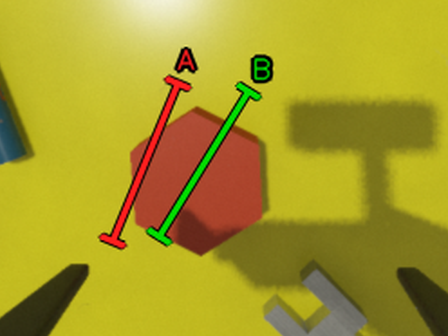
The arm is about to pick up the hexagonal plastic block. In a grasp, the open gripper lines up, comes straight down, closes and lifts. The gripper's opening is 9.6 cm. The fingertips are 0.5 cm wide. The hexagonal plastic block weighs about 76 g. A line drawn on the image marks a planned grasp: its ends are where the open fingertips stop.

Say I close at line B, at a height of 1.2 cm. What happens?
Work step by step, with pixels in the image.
Open fingertips: (159, 236) and (248, 91)
Way in: clear.
The fingers overlap it by 0.9 cm from their tips.
Width at the pads: 6.8 cm
Once gripped, the pads press on it head-on.
Weight: about 76 g
Center of mass: (198, 178), 0.3 cm horizontally from the middle of where it's gripped
The pads can hold that.
Answer: It's held firmly, and lifts cleanly.
